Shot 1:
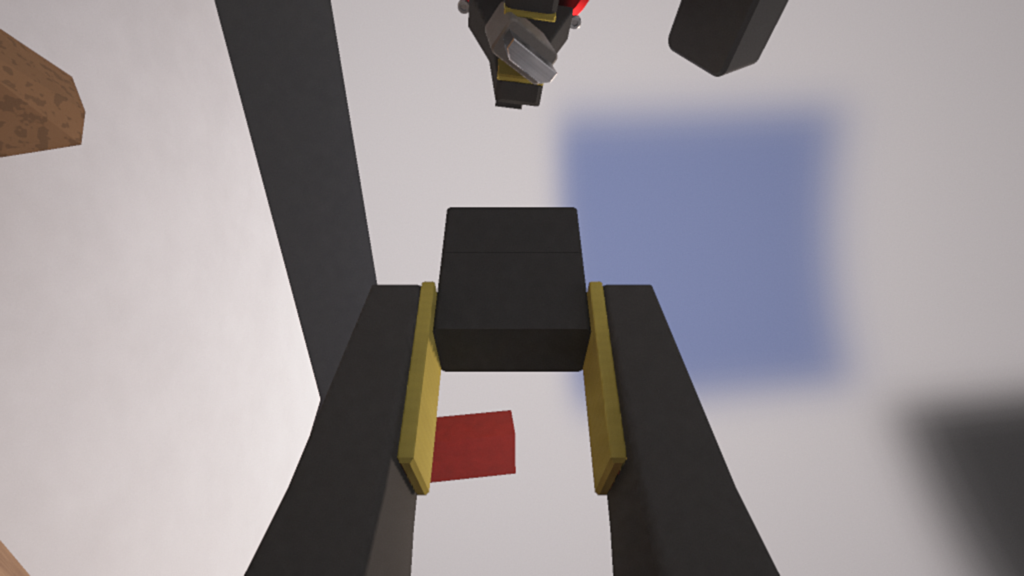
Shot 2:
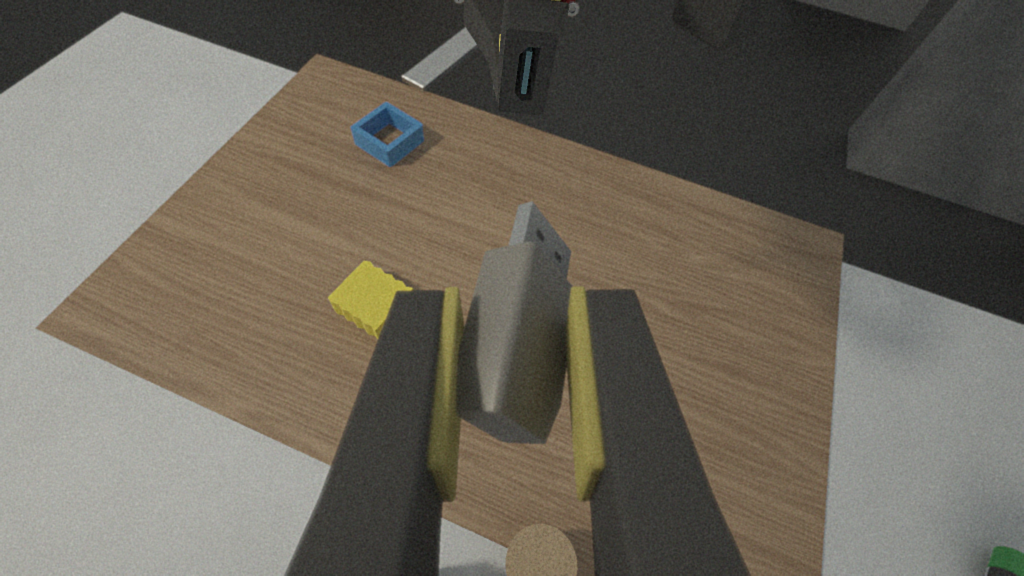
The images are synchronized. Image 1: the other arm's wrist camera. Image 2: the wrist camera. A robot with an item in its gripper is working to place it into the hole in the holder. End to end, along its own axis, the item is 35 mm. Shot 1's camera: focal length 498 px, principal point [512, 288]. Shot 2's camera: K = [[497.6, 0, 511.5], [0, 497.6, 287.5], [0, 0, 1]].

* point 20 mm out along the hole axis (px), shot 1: [512, 160]
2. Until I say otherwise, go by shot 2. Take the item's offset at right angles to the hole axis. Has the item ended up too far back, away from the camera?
No
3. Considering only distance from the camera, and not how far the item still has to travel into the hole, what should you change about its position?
Move it farther from the camera
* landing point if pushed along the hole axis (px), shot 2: [530, 57]
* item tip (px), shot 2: [542, 229]
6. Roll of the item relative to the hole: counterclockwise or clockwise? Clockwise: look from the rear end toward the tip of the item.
counterclockwise
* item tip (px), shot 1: [530, 64]
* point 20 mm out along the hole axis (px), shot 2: [529, 123]
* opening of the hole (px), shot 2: [526, 75]
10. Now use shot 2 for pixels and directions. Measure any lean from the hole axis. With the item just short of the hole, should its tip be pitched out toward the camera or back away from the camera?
Back away from the camera
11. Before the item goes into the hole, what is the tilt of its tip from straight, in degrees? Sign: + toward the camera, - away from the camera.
+5°
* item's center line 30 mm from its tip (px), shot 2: [507, 393]
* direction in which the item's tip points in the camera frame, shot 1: [0.13, 0.65, -0.75]
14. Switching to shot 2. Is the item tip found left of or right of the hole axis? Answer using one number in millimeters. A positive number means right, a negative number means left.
+1.1
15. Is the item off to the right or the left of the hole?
It's off to the right.
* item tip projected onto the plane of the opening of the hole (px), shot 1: [538, 232]
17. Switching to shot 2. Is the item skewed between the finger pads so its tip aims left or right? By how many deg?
right, 11 deg
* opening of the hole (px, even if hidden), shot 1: [512, 233]
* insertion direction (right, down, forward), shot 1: [0.00, 0.79, -0.61]
